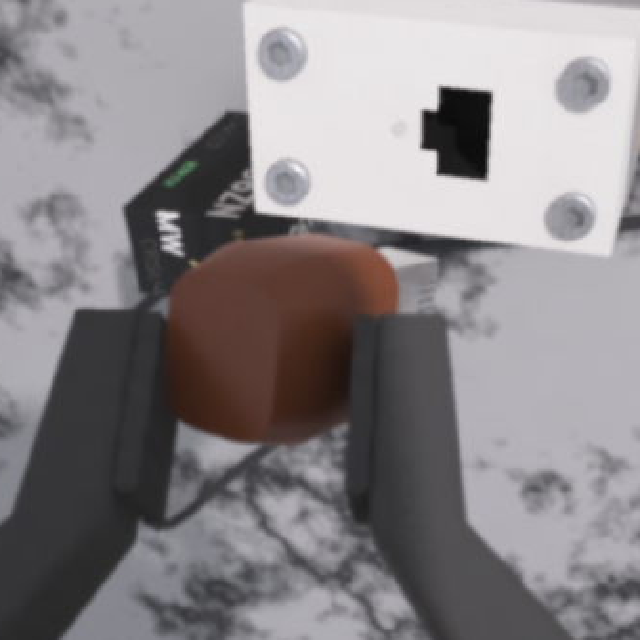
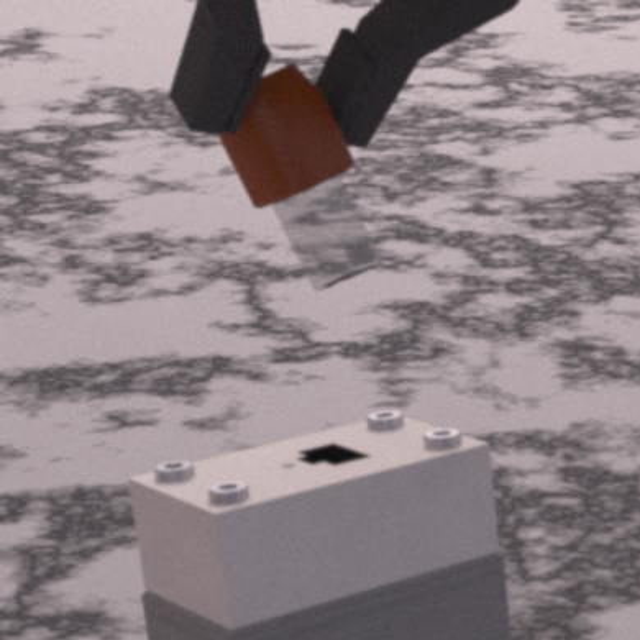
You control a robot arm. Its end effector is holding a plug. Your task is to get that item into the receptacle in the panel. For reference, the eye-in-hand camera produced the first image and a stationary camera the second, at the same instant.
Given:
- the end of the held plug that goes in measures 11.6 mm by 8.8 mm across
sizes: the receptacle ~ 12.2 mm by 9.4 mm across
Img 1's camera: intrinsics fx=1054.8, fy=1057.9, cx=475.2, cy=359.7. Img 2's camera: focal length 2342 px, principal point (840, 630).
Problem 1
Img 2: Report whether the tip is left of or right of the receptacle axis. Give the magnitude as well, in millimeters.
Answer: Right, 5.6 mm

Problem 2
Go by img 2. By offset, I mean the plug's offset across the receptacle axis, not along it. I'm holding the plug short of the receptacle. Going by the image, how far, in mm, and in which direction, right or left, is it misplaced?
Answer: 5.6 mm, right

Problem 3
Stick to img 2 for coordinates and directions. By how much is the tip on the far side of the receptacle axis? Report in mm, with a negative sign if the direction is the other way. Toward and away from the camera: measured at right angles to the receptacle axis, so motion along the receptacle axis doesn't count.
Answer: -8.0

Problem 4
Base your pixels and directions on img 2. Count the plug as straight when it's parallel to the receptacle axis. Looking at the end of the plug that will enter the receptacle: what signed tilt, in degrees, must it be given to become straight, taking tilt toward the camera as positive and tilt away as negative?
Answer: -6.6°

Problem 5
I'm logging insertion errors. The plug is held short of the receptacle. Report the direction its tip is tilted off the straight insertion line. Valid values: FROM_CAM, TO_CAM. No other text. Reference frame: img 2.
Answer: TO_CAM

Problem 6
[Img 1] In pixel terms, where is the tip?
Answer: (407, 304)

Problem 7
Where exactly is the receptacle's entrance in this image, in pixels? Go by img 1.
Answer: (463, 134)

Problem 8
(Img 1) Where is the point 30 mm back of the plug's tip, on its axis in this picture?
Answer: (240, 351)

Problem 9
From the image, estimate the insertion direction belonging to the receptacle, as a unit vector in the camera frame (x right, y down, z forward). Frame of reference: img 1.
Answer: [0.20, -0.48, 0.85]

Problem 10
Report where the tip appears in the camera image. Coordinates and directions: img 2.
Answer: (349, 275)

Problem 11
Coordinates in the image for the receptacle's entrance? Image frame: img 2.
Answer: (334, 454)

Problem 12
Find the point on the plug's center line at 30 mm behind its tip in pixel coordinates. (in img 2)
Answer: (261, 98)

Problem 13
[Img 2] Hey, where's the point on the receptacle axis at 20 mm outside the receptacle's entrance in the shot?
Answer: (320, 336)

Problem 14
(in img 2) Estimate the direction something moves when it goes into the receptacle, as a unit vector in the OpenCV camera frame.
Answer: [0.03, 0.94, 0.35]

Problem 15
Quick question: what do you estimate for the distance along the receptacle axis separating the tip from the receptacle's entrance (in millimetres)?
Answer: 31.1 mm

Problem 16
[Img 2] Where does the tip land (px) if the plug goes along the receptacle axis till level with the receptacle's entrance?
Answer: (370, 464)

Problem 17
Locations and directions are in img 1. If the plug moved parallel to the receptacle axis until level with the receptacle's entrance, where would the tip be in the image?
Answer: (467, 205)

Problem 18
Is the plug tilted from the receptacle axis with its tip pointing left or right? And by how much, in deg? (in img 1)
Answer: Right, 13.5 deg

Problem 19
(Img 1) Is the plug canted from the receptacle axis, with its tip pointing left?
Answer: No
